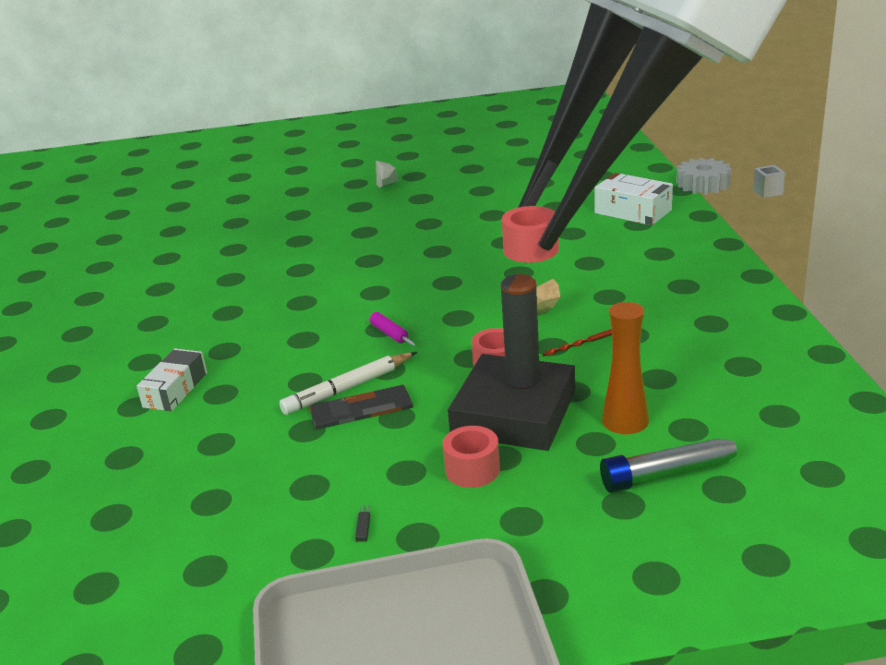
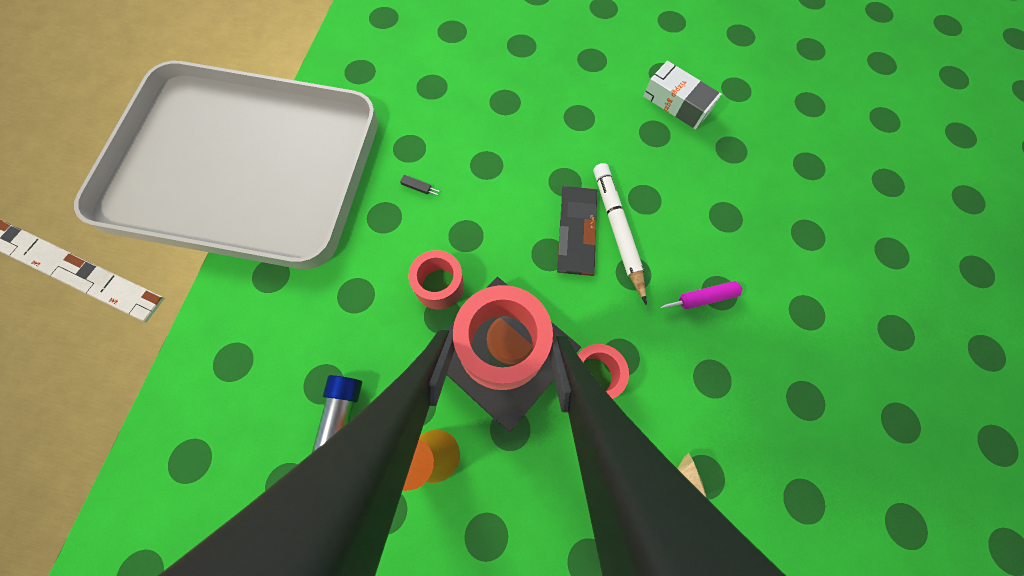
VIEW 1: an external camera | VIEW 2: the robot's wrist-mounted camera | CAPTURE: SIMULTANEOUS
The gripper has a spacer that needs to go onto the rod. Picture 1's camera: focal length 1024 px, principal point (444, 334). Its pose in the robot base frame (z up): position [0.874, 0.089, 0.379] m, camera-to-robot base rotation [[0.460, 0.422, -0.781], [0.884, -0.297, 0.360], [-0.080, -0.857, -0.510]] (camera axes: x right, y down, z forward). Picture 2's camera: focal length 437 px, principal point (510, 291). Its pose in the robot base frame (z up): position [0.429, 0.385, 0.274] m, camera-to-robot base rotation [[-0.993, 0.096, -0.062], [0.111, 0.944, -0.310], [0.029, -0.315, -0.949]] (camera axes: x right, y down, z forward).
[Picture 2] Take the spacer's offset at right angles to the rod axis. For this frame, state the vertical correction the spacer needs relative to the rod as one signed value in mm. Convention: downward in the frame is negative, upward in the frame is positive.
+7.0 mm
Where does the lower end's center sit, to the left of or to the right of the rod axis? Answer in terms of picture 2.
left
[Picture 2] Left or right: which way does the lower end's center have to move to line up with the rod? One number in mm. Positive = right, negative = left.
4.1
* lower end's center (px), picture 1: (531, 250)
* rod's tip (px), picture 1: (518, 281)
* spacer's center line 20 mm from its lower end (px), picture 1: (529, 218)
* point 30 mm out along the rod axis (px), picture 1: (516, 233)
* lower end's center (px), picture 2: (502, 345)
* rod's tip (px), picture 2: (512, 338)
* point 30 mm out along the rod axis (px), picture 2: (514, 319)
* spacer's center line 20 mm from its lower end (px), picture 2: (503, 332)
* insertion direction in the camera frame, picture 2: [-0.03, 0.32, 0.95]
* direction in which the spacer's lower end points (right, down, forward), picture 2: [-0.03, 0.32, 0.95]
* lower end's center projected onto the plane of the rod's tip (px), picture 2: (501, 355)
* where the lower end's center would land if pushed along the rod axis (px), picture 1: (532, 281)
